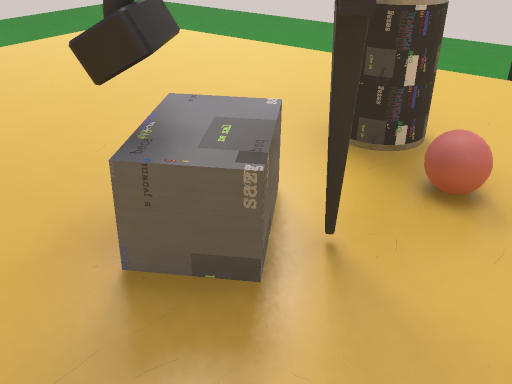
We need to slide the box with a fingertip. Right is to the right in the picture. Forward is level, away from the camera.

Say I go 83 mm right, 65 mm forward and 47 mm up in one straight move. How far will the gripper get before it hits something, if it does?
All the way
